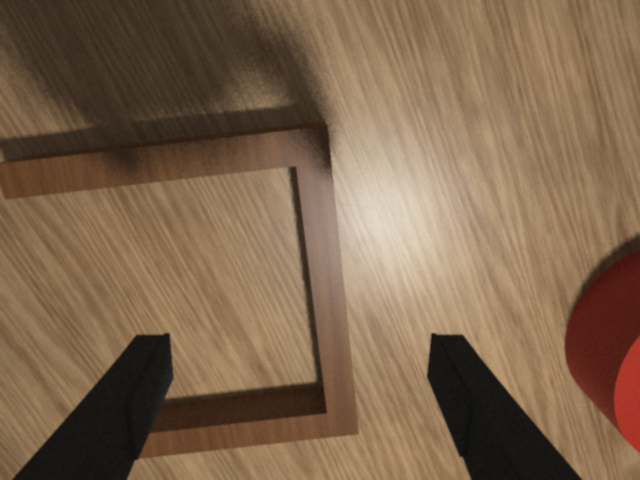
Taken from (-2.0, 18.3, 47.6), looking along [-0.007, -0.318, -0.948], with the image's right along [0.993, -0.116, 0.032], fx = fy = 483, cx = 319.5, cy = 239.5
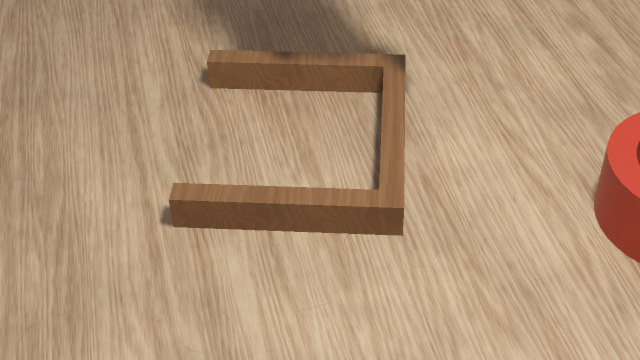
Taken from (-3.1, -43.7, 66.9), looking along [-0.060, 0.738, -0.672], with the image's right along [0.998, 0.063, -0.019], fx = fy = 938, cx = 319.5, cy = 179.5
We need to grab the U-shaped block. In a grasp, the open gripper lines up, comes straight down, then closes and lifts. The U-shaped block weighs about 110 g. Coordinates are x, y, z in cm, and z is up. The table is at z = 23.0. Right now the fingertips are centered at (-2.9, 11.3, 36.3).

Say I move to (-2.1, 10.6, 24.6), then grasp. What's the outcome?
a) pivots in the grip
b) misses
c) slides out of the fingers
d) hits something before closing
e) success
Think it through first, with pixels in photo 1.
Open fingertips: (252, 239) and (389, 240)
Their height above the table: 1.6 cm
Way in: clear.
The fingers overlap it by 0.9 cm from their tips.
Width at the pads: 1.7 cm
Once gripped, the pads press on it about 5° from head-on.
Weight: about 110 g
Center of mass: (240, 298), 5.4 cm horizontally from the middle of where it's gripped
The pads can hold that.
Answer: e
